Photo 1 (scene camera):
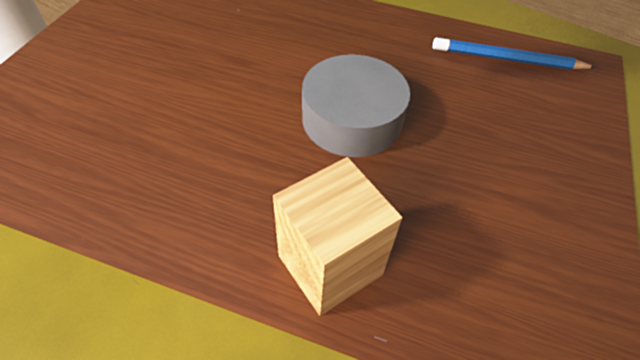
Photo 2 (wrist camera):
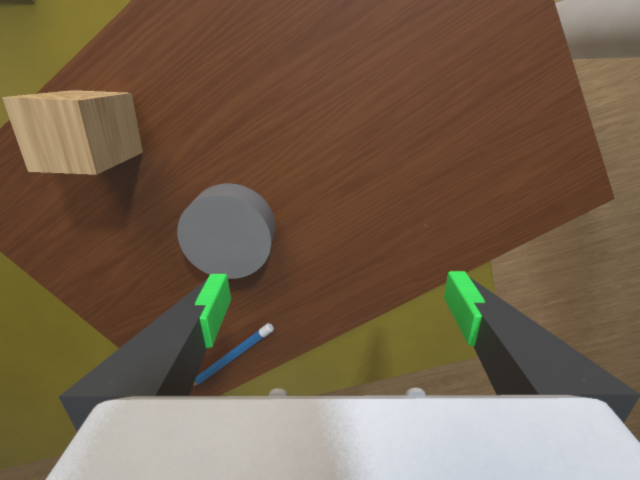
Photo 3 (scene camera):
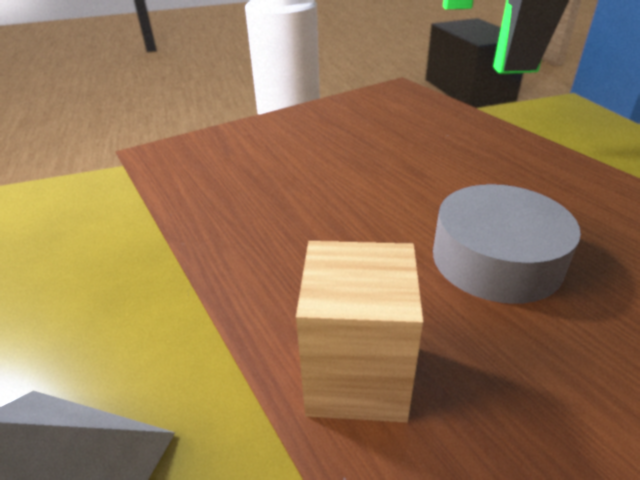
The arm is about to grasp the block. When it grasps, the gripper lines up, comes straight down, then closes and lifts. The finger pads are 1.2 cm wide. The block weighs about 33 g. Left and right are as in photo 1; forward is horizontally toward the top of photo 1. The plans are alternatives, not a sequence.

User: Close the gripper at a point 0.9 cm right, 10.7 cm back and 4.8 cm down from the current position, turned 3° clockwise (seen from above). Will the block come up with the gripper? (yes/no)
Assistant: no

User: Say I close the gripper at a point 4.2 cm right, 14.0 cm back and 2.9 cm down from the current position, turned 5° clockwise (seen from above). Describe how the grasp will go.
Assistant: The fingers miss it, and close on air.

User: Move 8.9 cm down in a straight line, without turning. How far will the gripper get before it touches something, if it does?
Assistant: About 6.1 cm
